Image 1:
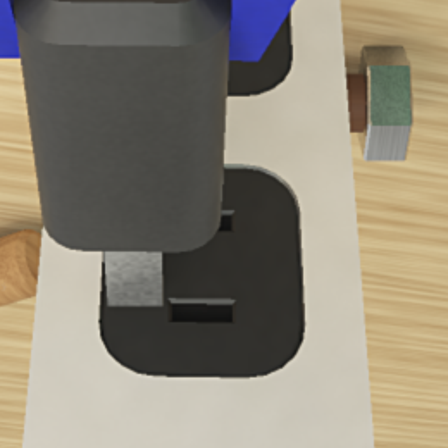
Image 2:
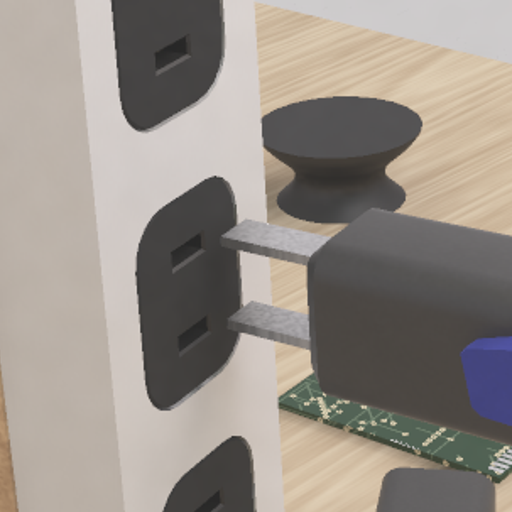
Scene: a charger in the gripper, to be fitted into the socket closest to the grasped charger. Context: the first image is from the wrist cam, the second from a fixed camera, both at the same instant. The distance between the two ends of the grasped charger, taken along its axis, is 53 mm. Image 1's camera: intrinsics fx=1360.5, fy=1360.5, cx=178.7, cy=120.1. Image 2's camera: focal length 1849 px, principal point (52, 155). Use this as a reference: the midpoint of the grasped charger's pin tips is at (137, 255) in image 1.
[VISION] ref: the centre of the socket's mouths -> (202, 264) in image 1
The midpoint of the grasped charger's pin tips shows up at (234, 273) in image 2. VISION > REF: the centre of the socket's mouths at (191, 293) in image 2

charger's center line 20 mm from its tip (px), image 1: (133, 155)
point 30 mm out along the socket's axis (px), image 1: (207, 109)
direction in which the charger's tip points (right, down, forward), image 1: [0.00, 0.61, 0.79]
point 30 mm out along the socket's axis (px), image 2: (388, 342)
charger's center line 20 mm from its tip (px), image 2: (361, 303)
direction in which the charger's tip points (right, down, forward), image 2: [-0.78, -0.16, 0.60]
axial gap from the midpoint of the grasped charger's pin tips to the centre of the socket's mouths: 1.8 mm
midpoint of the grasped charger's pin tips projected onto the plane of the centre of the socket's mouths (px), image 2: (223, 270)
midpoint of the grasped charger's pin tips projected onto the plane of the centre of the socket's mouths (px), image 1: (137, 263)

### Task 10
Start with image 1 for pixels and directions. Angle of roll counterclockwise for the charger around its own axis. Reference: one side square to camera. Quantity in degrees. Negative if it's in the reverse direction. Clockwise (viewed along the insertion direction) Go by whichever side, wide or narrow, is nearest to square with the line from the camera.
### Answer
-4

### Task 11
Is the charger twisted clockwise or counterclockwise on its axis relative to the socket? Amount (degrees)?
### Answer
0 degrees

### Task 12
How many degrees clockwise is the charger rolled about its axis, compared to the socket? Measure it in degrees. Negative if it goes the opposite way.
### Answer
0

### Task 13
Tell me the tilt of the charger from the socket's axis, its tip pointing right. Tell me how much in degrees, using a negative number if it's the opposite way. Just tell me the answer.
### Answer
0
